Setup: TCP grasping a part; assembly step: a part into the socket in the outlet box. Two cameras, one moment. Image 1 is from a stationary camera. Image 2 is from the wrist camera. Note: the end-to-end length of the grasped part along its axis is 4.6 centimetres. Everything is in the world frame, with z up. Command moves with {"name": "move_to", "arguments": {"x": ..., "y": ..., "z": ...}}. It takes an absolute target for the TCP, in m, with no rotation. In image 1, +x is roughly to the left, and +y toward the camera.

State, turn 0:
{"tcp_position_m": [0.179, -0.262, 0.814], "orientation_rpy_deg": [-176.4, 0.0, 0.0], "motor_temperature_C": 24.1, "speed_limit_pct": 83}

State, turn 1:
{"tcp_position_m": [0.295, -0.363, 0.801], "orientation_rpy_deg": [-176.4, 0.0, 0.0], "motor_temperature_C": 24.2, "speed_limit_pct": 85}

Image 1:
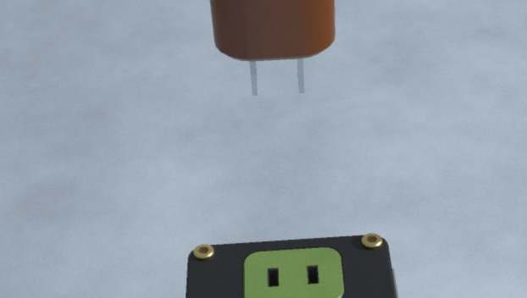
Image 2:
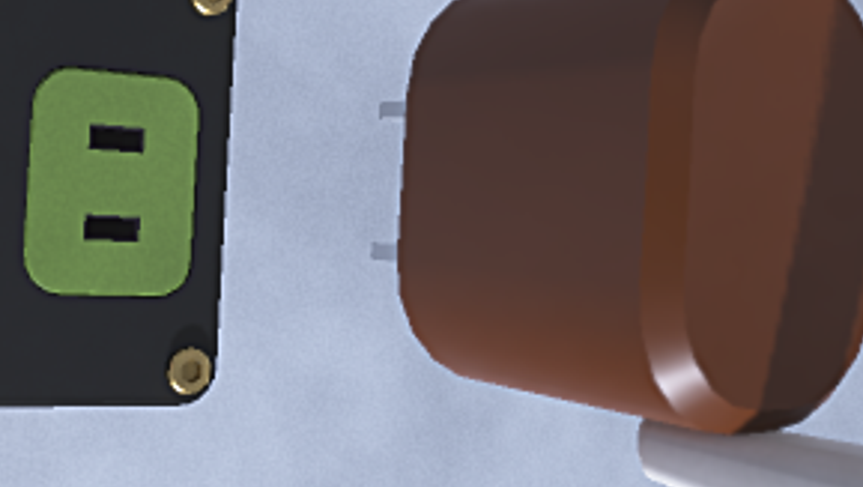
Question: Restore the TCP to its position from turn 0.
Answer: {"name": "move_to", "arguments": {"x": 0.179, "y": -0.262, "z": 0.814}}
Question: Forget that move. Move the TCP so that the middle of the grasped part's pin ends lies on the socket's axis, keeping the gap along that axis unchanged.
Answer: {"name": "move_to", "arguments": {"x": 0.295, "y": -0.363, "z": 0.801}}
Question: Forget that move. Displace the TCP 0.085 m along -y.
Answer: {"name": "move_to", "arguments": {"x": 0.295, "y": -0.448, "z": 0.801}}
